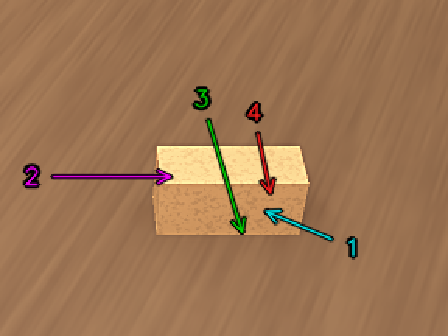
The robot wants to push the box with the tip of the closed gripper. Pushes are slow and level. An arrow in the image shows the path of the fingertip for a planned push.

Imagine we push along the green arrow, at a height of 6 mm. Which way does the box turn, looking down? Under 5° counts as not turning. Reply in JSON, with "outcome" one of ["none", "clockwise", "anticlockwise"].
{"outcome": "clockwise"}
